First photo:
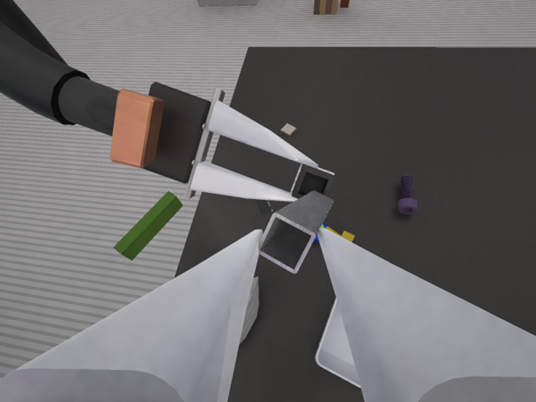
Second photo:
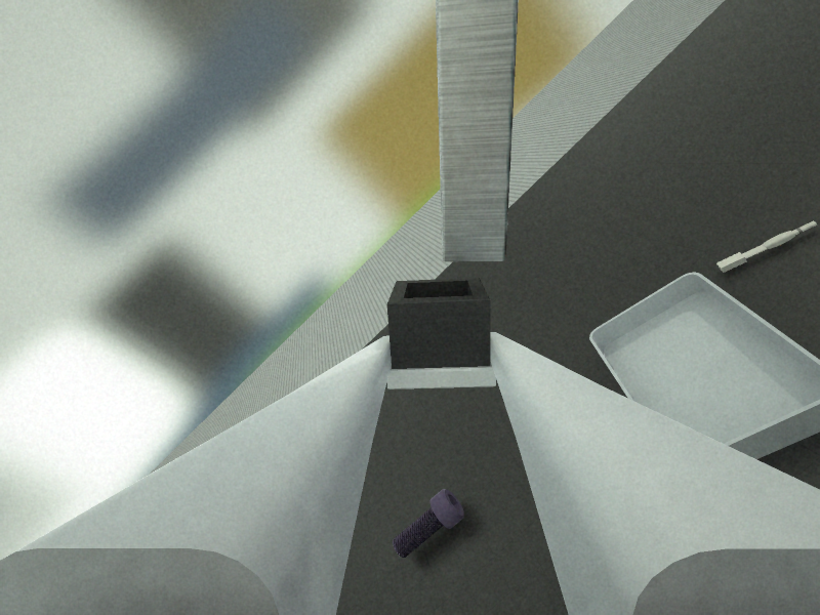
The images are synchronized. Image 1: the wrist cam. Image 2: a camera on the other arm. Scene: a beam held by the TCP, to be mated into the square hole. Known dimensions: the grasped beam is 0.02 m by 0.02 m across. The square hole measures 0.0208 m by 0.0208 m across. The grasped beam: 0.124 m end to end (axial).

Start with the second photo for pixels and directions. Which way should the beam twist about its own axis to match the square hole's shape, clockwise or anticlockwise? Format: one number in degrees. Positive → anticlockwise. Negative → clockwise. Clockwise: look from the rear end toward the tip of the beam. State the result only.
5
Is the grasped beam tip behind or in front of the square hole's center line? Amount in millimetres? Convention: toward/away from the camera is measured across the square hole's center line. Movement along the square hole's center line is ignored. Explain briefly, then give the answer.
Tip at (473, 250), square hole at (437, 288)
Gap along the axis ≈ 10.5 mm
Pushed straight in, it lands at (474, 281)
Its miss has a component of 6.5 px away from the viewer
Scale that way ≈ 0.68 px/mm
Offset = 6.5 / 0.68 = 9.6 mm
Final answer: behind, 9.6 mm
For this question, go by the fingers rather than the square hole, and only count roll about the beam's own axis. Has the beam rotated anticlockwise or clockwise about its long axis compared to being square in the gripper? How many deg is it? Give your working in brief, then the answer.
Across its tip, its midline runs from (443, 250) to (504, 250)
Square in the fingers, that would run from (446, 255) to (499, 245)
So it's rolled about 27° clockwise
Final answer: clockwise, 27°
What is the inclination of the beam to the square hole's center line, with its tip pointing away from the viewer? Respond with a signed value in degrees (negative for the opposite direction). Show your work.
If it were straight, the beam would be seen about 81° from end-on
It's seen about 70° from end-on
Its rear end leans 81 - 70 = 11° toward the viewer, so its tip points away from the viewer
Final answer: 11
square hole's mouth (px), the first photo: (313, 186)
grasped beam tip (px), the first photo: (318, 205)
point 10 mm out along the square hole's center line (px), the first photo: (313, 188)
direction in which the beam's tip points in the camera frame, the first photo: [0.29, -0.11, 0.95]
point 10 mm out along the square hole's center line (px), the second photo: (436, 258)
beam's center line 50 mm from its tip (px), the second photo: (475, 81)
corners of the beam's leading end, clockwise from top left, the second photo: (445, 241), (502, 240), (506, 261), (441, 261)
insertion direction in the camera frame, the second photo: [0.06, 0.96, 0.27]
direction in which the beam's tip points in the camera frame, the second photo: [0.06, 0.89, 0.46]
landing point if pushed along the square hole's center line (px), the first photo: (317, 203)
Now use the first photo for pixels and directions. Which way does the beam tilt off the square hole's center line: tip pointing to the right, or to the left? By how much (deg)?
right, 11°
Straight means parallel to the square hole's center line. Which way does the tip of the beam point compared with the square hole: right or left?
Right
